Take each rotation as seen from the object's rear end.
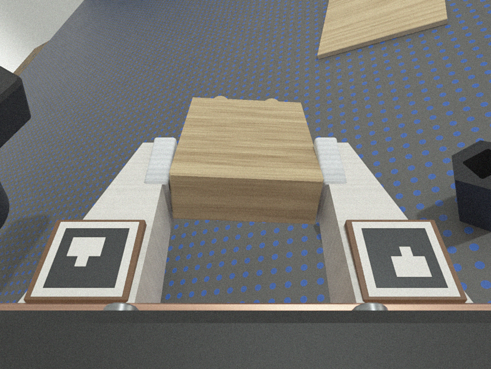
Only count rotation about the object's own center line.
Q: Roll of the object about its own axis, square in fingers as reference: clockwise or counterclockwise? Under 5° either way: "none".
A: none
